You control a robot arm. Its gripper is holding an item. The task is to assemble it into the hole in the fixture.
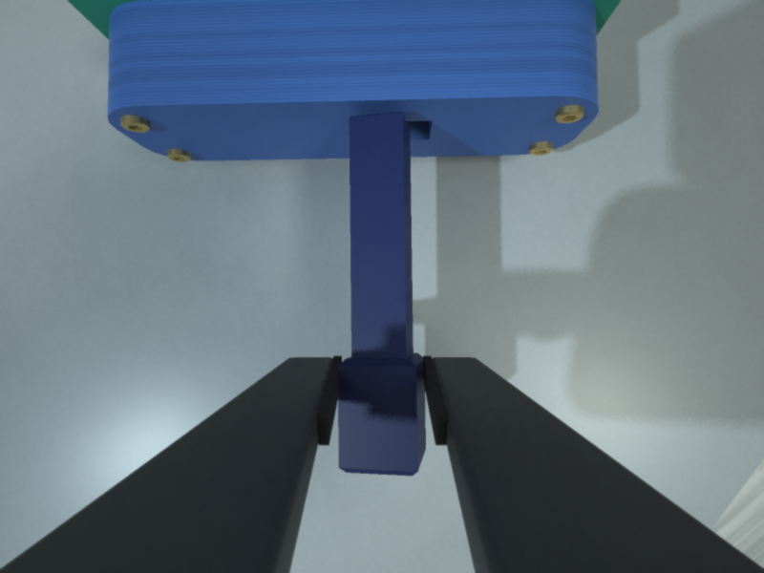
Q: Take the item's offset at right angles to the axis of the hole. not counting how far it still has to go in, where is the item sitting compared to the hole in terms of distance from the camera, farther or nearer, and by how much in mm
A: nearer, 7 mm
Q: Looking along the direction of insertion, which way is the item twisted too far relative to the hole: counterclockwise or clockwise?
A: counterclockwise
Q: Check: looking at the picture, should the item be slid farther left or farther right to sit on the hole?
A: Farther right
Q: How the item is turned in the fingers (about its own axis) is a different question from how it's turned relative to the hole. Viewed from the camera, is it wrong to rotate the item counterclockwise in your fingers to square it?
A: Yes
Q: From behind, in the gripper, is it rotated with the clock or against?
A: against
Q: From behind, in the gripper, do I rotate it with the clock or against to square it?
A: with
